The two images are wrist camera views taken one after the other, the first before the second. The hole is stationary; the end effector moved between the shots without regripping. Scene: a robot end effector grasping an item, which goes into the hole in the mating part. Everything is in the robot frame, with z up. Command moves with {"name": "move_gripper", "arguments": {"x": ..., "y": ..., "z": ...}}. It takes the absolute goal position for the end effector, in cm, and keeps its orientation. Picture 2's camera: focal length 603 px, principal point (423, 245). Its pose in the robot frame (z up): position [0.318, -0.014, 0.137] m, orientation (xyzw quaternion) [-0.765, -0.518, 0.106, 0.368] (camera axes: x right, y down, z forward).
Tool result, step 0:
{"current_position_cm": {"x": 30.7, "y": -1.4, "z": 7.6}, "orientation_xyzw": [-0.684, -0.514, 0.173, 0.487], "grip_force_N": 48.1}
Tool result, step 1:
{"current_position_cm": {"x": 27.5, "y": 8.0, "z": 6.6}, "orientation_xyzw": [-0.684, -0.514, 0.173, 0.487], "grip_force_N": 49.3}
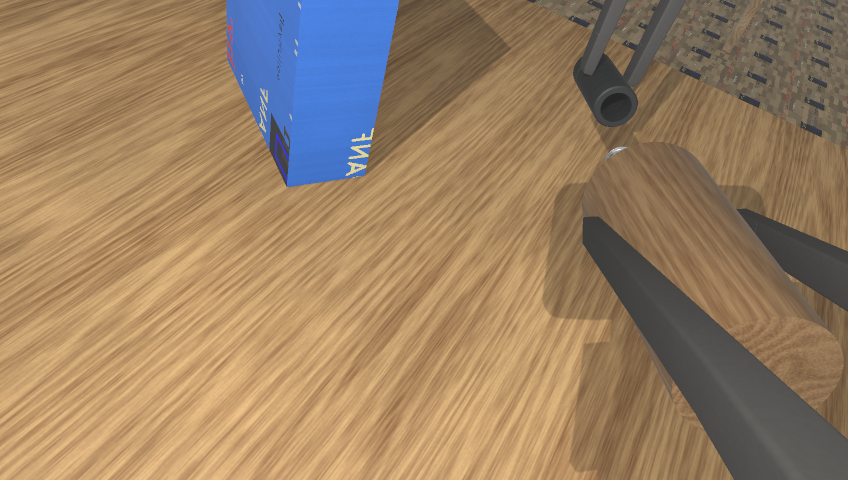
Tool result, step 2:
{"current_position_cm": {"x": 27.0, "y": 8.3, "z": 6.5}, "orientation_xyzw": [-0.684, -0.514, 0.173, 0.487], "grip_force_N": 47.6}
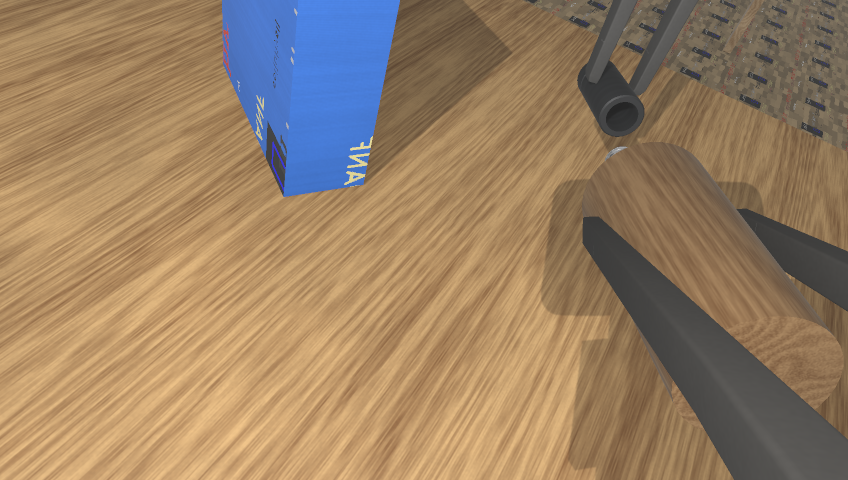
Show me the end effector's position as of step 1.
{"x": 27.5, "y": 8.0, "z": 6.6}

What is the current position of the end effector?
{"x": 27.0, "y": 8.3, "z": 6.5}
